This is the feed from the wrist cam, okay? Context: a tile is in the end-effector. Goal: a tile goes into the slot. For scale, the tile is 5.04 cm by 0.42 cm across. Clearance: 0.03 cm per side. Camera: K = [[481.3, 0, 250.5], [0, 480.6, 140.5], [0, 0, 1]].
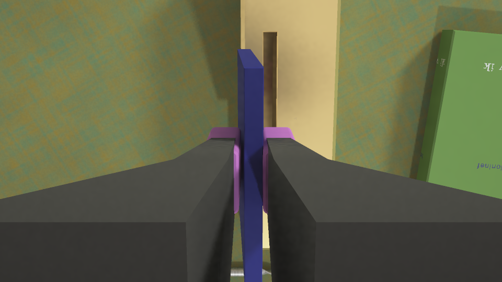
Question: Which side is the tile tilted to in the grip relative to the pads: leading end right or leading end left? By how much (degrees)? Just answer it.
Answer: Left, 3°
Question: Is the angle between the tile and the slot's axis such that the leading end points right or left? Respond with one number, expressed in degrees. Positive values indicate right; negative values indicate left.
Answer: -2
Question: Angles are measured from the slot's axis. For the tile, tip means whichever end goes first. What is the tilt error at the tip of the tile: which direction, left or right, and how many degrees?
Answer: Left, 2°
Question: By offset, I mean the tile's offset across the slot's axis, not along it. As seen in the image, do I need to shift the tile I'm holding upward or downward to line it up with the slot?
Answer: upward
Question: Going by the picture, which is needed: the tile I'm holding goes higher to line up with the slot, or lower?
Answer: higher
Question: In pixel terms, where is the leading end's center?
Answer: [244, 124]
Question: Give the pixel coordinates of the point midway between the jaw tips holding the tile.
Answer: [250, 153]
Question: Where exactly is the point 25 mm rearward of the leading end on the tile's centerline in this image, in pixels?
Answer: [247, 143]
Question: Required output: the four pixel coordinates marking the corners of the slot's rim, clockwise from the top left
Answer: [263, 32], [277, 31], [275, 173], [263, 173]
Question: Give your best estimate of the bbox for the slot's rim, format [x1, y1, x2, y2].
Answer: [263, 31, 277, 173]
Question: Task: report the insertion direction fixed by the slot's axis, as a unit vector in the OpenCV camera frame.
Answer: [-0.02, -0.23, 0.97]
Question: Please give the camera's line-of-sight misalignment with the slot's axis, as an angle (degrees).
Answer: 10°
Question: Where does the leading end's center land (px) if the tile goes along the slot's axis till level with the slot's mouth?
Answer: [243, 119]
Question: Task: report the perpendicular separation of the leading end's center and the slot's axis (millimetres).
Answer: 10.6 mm
